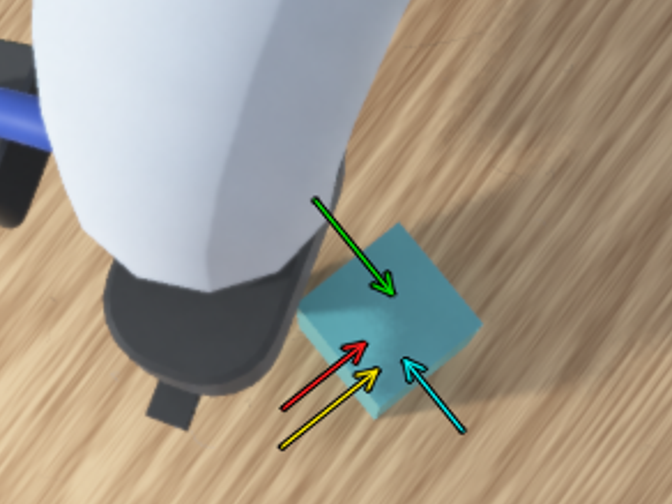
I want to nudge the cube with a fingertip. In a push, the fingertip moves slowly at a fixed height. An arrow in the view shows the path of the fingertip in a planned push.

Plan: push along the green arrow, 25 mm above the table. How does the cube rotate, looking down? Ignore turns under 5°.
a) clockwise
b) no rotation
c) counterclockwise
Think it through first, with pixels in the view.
The push goes from (315, 200) to (391, 293).
In the view, it goes mostly down.
The center of mass is at (386, 325).
The push's line passes right of the center of mass.
Pushing down, right of the center of mass, turns it clockwise.
Answer: a
